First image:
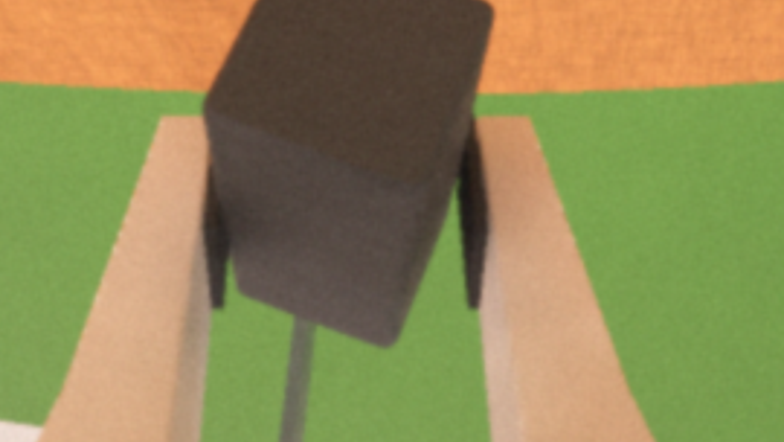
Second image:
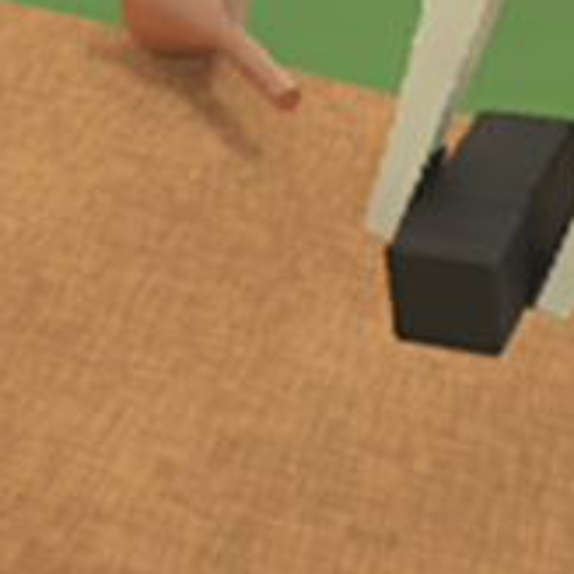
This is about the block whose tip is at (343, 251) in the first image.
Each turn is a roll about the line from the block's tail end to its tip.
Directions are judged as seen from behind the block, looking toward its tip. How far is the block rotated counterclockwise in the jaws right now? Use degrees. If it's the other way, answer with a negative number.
-21.6

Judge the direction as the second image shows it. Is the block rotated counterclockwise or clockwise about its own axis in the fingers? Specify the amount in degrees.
21.6 degrees counterclockwise

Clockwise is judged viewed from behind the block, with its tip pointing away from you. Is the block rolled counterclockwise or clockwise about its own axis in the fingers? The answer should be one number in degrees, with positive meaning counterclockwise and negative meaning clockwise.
-21.6

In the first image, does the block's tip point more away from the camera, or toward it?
away

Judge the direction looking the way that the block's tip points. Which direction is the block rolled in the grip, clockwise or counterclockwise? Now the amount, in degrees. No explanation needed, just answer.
21.6 degrees clockwise
